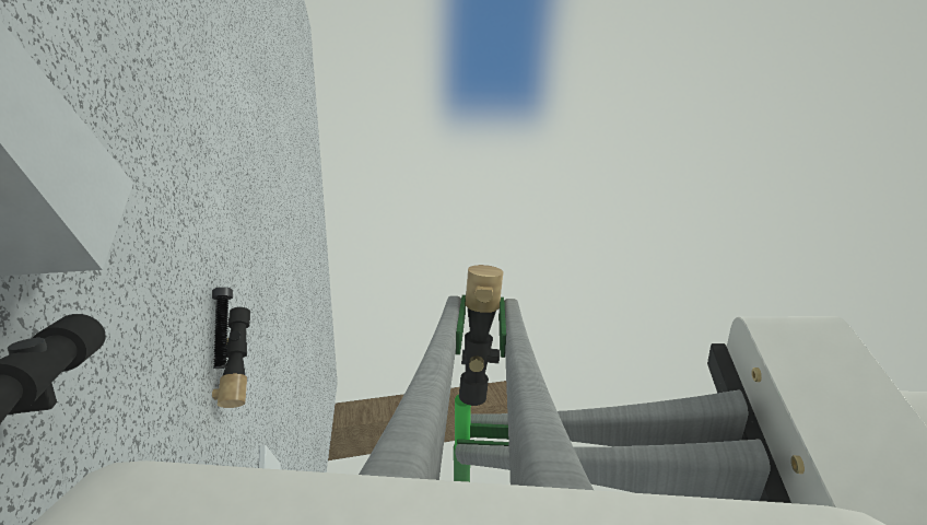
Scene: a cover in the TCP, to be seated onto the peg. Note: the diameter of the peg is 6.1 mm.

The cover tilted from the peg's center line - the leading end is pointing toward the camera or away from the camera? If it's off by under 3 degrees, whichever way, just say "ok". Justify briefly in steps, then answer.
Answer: If it were straight, the cover would be seen about 39° from end-on
It's seen about 56° from end-on
Its rear end leans 56 - 39 = 17° away from the camera, so its leading end points toward the camera
=> toward

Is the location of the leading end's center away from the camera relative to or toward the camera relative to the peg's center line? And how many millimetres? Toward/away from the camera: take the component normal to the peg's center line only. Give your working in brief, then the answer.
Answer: Leading end at (472, 397), peg at (462, 399)
Gap along the axis ≈ 1.5 mm
Pushed straight on, it lands at (472, 400)
Its miss has a component of 0.5 px toward the camera
Scale that way ≈ 2.18 px/mm
Offset = 0.5 / 2.18 = 0.2 mm
=> toward, 0.2 mm

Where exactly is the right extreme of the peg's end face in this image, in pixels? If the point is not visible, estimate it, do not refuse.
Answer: (471, 400)

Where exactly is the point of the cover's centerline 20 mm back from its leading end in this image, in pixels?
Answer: (477, 349)

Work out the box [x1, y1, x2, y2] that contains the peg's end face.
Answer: [454, 393, 471, 406]

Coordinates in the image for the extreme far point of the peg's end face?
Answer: (463, 393)

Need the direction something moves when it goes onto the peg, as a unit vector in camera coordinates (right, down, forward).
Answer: [-0.01, 0.83, 0.56]
